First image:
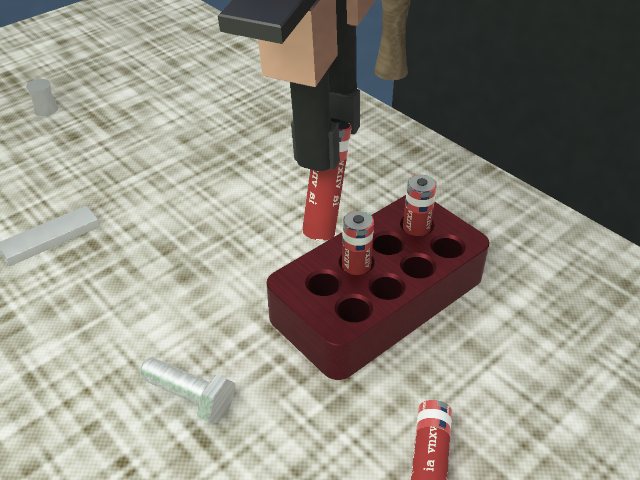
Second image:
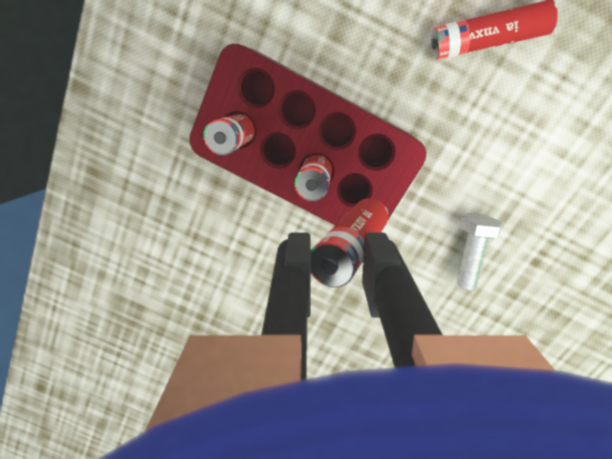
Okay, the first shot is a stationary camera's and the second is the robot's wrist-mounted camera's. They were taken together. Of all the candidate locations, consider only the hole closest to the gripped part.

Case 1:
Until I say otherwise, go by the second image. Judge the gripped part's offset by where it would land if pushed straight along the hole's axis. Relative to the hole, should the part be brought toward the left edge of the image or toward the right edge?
It should be brought toward the left edge.

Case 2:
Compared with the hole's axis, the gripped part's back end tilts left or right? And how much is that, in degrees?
left, 15.9°

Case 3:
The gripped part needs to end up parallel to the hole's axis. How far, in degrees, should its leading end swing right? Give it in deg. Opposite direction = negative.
-15.9

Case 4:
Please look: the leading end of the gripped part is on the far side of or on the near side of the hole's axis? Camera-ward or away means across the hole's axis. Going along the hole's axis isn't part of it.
far side

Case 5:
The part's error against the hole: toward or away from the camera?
Away

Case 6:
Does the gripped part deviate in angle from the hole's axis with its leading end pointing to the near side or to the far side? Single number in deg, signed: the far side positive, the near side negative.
4.0

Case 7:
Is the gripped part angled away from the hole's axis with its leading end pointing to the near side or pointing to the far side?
far side
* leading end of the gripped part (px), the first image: (318, 233)
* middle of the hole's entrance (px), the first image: (323, 282)
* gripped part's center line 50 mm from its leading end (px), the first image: (334, 123)
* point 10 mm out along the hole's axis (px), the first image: (323, 267)
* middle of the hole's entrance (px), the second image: (354, 190)
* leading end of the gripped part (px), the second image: (370, 215)
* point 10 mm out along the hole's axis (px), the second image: (355, 196)
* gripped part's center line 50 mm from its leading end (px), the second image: (330, 265)
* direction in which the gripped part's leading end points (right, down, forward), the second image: [0.37, -0.30, 0.88]
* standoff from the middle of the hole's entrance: 36.3 mm
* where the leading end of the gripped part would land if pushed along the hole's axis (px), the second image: (366, 191)
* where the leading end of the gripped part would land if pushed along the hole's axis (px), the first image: (318, 290)

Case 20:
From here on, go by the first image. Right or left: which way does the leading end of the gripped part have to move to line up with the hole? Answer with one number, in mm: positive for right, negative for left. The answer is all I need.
2.4

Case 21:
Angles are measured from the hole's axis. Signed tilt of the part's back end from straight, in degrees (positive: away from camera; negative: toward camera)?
+14.7°

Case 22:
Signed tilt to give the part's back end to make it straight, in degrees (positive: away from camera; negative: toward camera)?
-14.7°
